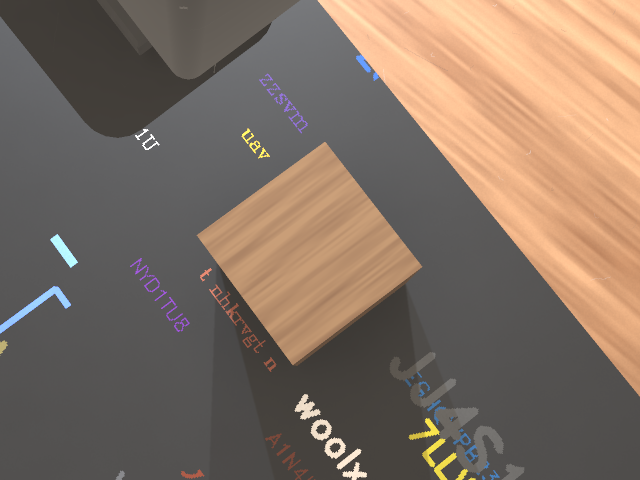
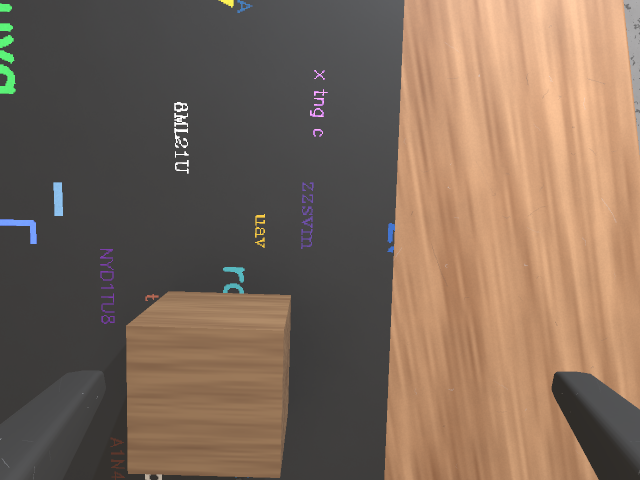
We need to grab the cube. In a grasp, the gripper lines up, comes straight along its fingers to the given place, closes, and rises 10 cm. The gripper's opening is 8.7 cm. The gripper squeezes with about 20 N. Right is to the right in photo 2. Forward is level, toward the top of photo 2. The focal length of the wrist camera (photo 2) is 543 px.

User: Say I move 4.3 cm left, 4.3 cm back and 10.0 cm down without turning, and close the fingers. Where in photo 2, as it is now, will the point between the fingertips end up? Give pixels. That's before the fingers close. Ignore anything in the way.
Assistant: (211, 389)

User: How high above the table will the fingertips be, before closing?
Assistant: 5.3 cm

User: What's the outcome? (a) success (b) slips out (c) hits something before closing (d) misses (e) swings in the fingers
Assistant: a
